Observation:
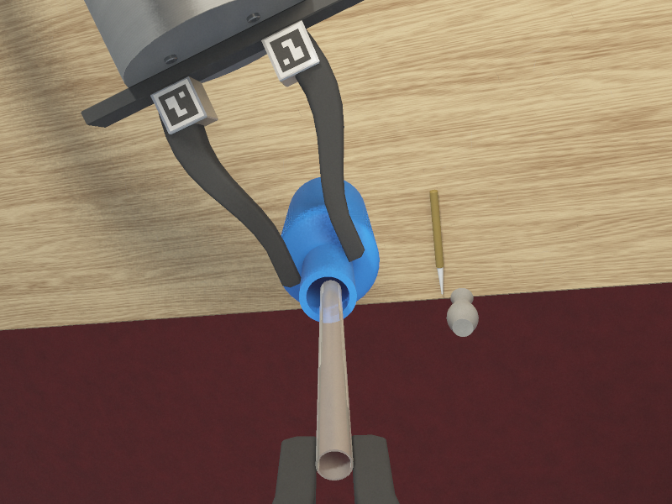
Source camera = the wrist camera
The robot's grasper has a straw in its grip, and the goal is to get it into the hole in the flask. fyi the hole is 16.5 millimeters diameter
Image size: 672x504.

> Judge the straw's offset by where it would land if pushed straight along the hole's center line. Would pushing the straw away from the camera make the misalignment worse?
No
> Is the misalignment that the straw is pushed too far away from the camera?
No
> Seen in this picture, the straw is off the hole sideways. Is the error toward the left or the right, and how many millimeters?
Toward the right, 1 mm
